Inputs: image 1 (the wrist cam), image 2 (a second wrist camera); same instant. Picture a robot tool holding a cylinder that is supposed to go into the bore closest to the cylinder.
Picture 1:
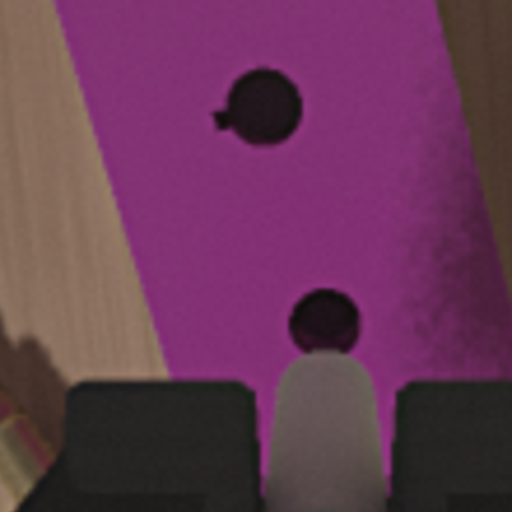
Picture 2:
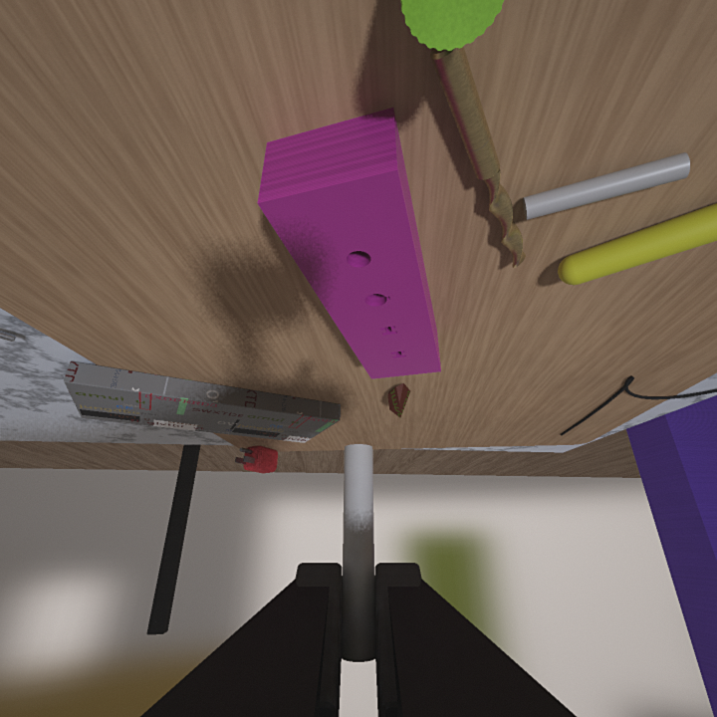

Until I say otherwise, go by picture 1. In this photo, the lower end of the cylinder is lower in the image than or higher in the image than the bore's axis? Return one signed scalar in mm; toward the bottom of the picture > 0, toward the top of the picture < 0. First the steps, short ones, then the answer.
Tip at [325, 398], bore at [325, 324]
Gap along the axis ≈ 59.3 mm
Pushed straight in, it lands at [325, 284]
Its miss has a component of 39.9 px toward the top of the picture
Scale that way ≈ 9.18 px/mm
Offset = 39.9 / 9.18 = 4.3 mm
=> -4.3
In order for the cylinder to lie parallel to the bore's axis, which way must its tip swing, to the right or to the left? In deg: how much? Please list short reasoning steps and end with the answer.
Tip at [325, 398]
30 mm back along its center line: [325, 501]
If it were straight, that would be at [325, 501]
The difference has a component of 0.0 px to the right
At about 16.55 px/mm, that's 0.0 / 16.55 = 0.0 mm
Its back end leans asin(0.0 / 30) = 0° that way
=> 0°
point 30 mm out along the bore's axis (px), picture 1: [325, 379]
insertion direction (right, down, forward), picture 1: [0.00, -0.27, 0.96]
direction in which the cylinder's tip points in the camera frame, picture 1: [0.00, -0.27, 0.96]
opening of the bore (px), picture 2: [358, 259]
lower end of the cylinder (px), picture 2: [358, 447]
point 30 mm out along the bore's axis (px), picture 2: [358, 341]
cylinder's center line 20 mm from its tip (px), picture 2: [358, 530]
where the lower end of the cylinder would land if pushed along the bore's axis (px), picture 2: [358, 268]
